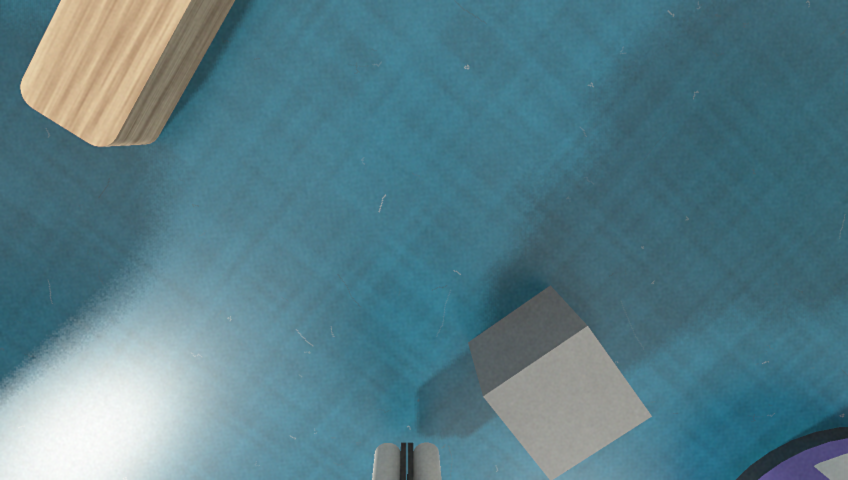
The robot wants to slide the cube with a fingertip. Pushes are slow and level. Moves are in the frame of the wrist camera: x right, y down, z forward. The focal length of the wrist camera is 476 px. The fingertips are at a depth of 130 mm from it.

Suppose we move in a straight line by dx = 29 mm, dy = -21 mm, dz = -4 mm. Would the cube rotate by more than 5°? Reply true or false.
false
